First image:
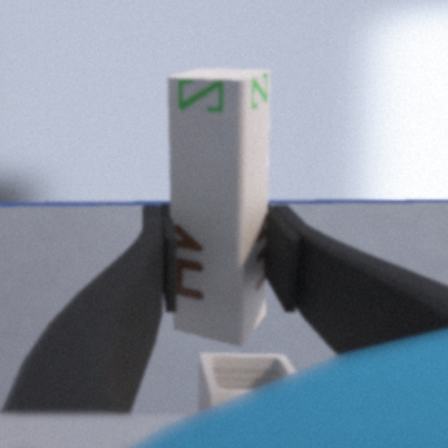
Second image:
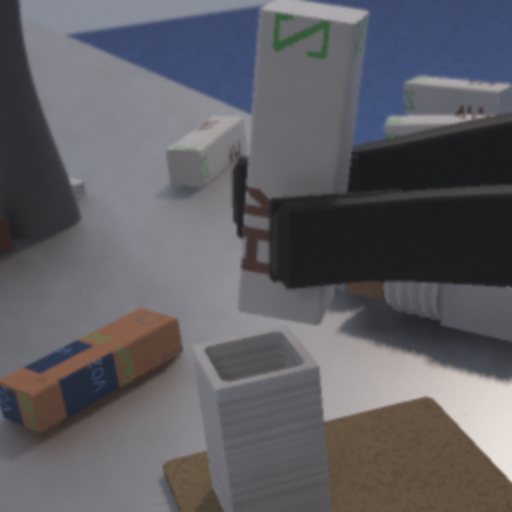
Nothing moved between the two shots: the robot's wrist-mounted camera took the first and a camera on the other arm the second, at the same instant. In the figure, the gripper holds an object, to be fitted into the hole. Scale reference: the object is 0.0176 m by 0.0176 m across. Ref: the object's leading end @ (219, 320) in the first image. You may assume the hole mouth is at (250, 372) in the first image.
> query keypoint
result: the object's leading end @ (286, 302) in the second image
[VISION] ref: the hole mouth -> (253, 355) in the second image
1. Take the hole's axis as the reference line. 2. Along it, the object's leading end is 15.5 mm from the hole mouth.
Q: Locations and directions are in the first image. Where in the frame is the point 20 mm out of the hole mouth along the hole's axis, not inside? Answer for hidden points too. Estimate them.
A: (253, 294)

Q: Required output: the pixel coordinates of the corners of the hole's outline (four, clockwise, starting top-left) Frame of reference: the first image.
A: (208, 355), (279, 357), (299, 390), (218, 388)

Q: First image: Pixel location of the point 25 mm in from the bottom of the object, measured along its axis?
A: (219, 222)

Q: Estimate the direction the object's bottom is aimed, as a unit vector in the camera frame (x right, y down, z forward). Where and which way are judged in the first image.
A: [0.04, 0.97, 0.24]

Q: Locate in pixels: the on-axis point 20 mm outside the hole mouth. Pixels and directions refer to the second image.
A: (243, 273)

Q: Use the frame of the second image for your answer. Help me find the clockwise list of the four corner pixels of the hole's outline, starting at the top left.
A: (202, 347), (281, 330), (307, 364), (223, 383)

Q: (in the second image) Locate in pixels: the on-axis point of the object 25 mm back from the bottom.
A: (298, 188)

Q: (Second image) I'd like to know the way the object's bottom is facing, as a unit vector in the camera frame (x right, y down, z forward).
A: [-0.12, 0.88, 0.47]

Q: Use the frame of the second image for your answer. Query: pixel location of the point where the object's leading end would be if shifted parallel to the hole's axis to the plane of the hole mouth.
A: (293, 366)

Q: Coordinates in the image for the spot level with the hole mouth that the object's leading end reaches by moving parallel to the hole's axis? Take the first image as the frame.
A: (217, 383)

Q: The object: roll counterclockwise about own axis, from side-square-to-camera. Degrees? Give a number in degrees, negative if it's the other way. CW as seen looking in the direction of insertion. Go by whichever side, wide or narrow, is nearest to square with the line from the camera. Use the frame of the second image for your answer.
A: -10

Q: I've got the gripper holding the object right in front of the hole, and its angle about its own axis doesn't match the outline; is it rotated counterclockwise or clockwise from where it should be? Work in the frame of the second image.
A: It's rotated 30° clockwise from where it should be.

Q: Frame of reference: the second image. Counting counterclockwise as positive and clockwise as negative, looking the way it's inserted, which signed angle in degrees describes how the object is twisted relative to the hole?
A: -30°

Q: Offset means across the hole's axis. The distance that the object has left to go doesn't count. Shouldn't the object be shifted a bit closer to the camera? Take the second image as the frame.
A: No

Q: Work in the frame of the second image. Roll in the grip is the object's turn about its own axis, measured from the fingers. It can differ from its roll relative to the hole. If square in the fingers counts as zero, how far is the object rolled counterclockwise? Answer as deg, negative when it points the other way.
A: -30

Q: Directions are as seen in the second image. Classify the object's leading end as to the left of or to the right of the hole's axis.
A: right

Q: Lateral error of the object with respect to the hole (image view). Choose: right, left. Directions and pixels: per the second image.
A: Right

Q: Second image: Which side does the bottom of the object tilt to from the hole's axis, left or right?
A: left

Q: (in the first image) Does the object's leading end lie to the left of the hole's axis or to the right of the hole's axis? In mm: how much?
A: 7.9 mm left

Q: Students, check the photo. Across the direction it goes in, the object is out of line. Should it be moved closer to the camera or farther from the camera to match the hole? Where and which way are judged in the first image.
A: Farther
